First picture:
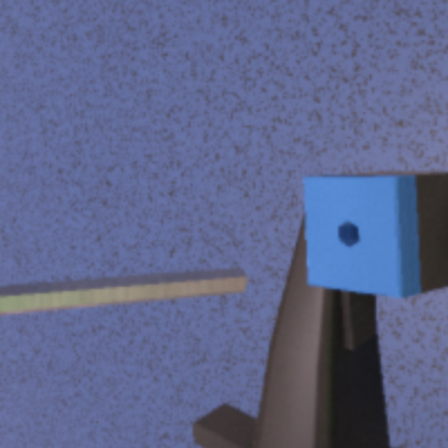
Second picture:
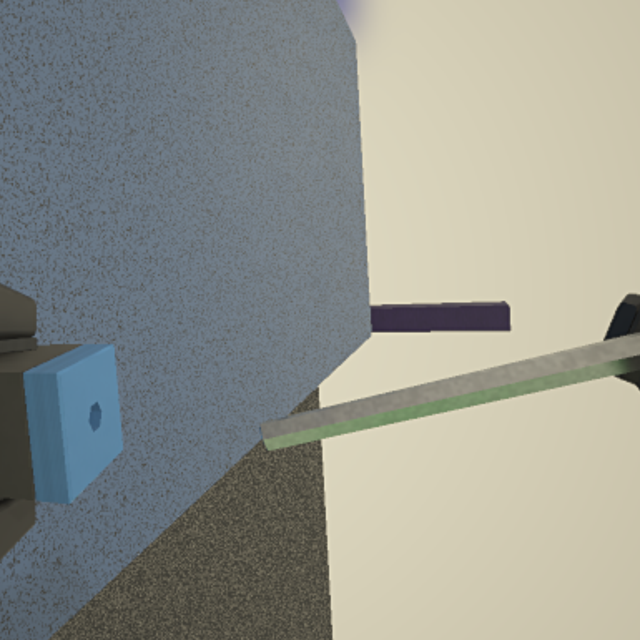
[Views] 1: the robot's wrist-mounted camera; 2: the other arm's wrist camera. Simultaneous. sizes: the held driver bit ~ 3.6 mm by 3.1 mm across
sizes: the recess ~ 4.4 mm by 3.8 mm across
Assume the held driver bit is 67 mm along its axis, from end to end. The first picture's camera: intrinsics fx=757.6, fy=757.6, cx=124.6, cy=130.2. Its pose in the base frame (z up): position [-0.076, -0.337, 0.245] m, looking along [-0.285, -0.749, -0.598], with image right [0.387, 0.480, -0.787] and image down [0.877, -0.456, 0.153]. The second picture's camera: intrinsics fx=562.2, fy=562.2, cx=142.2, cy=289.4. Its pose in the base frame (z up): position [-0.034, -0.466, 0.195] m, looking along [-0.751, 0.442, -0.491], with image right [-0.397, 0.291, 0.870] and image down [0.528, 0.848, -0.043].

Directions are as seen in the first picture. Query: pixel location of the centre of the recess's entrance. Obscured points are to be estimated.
[348, 233]

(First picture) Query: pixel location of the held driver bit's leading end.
[242, 280]

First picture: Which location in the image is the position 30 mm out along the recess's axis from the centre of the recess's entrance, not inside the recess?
[211, 253]

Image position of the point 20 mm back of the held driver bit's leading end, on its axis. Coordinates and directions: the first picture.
[106, 291]

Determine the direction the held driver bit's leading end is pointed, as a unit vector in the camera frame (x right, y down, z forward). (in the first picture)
[0.93, 0.00, 0.38]

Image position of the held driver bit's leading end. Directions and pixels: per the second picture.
[263, 436]

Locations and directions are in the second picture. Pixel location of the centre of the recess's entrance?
[95, 416]

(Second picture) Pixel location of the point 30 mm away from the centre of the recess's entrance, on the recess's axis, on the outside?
[314, 425]

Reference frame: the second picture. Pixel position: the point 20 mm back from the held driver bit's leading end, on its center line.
[441, 396]

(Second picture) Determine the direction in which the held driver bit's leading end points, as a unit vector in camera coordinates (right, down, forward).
[-0.88, 0.31, 0.35]

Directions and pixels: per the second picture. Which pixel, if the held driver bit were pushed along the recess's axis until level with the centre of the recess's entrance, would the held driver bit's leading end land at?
[82, 427]

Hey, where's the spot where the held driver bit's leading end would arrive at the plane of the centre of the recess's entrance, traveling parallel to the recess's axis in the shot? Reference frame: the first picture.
[350, 260]

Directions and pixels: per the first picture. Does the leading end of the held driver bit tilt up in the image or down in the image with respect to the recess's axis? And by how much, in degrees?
Down, 4°

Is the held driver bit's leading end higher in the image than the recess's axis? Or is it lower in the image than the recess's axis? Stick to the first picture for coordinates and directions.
Lower

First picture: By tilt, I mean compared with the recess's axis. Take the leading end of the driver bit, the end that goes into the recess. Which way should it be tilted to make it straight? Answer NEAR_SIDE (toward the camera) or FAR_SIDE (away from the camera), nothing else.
FAR_SIDE

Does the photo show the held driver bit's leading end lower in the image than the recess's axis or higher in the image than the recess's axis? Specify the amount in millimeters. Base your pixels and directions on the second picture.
Lower, 1.6 mm

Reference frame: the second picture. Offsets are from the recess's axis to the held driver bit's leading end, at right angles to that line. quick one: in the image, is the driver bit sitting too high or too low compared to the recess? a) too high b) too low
b
